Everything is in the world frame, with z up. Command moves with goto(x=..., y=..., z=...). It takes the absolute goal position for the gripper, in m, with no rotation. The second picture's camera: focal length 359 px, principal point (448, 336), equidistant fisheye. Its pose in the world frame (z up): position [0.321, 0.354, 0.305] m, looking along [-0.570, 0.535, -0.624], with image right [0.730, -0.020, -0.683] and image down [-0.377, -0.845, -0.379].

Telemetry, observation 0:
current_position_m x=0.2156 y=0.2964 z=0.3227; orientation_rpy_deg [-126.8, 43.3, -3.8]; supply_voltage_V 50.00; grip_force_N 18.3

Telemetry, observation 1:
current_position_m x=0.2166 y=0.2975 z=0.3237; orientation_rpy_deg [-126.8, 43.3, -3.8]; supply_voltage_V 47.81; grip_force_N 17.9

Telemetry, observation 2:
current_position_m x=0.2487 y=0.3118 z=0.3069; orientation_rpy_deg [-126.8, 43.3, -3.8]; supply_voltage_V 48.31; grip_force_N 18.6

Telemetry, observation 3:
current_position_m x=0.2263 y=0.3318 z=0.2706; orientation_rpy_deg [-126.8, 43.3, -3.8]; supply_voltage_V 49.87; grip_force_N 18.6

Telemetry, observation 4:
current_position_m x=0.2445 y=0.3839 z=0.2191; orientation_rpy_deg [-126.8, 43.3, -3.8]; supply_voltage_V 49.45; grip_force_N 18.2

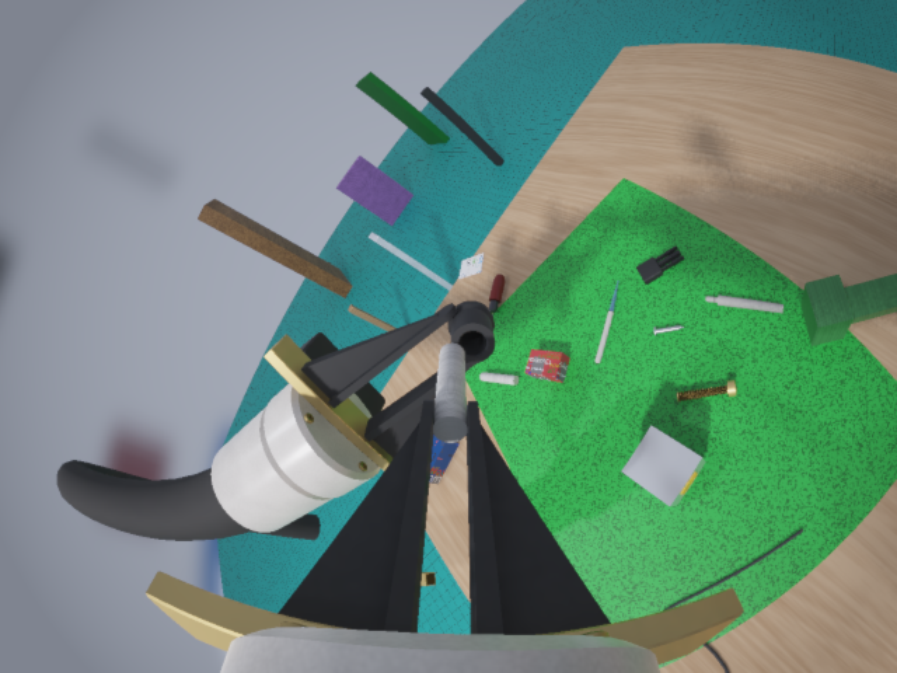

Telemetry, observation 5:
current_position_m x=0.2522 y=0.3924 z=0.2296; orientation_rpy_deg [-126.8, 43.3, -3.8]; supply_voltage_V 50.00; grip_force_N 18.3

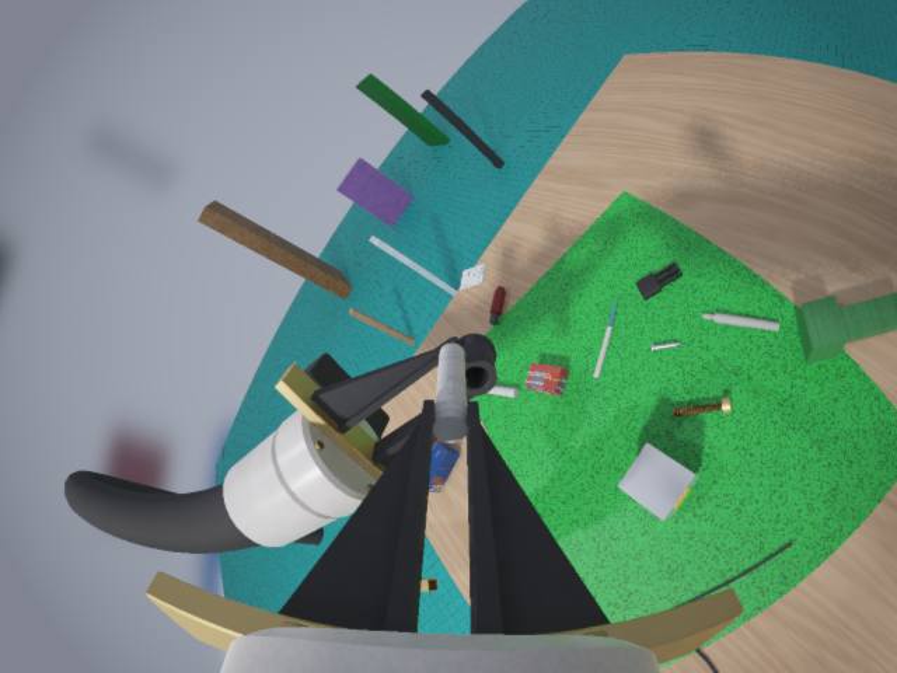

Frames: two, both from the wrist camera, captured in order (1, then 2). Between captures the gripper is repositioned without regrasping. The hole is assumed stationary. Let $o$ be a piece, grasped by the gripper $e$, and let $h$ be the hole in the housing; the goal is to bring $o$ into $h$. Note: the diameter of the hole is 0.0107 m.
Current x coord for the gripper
0.2522

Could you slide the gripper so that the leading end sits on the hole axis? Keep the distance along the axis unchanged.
goto(x=0.2530, y=0.3860, z=0.2163)
